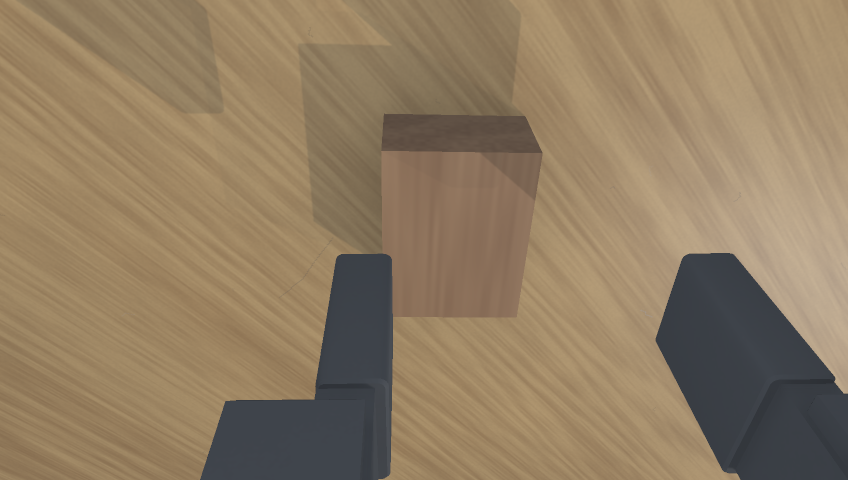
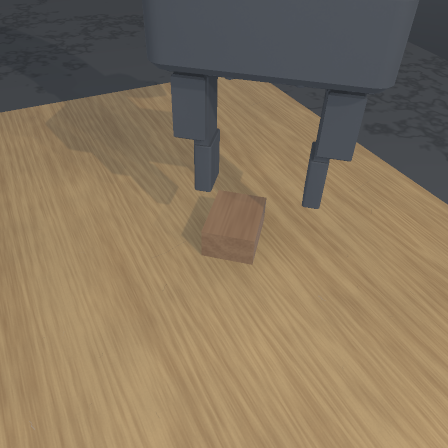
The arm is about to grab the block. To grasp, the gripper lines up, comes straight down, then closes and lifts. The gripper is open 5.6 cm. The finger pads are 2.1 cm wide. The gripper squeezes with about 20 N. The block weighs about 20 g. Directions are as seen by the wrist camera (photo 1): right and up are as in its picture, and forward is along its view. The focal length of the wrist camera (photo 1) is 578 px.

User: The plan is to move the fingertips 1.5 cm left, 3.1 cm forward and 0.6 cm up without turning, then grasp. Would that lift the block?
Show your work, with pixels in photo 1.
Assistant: Open fingertips: (341, 266) and (559, 265)
Their height above the table: 1.4 cm
Way in: clear.
The fingers overlap it by 0.7 cm from their tips.
Width at the pads: 3.4 cm
Once gripped, the pads press on it head-on.
Weight: about 20 g
Center of mass: (452, 219), 1.2 cm horizontally from the middle of where it's gripped
The pads can hold that.
Answer: Yes.

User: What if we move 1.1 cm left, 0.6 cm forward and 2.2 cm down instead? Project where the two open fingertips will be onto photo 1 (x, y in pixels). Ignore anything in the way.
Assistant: (339, 400) and (602, 397)

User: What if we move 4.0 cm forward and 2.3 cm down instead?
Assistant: (400, 372) and (605, 370)
